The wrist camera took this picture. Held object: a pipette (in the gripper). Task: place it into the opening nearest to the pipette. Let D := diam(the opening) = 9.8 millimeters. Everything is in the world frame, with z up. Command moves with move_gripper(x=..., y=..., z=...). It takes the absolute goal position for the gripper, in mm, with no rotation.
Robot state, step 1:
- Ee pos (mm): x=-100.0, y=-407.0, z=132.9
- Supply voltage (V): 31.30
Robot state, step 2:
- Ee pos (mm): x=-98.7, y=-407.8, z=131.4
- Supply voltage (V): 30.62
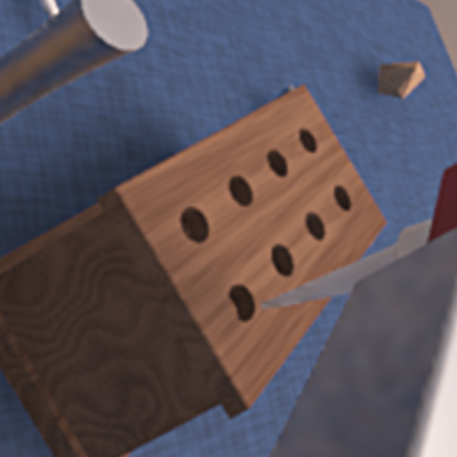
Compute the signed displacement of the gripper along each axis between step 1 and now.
x=1.3, y=-0.8, z=-1.5

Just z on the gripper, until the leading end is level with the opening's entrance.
move_gripper(x=-98.7, y=-407.8, z=128.0)

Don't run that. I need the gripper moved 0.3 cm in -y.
move_gripper(x=-98.7, y=-410.8, z=131.4)
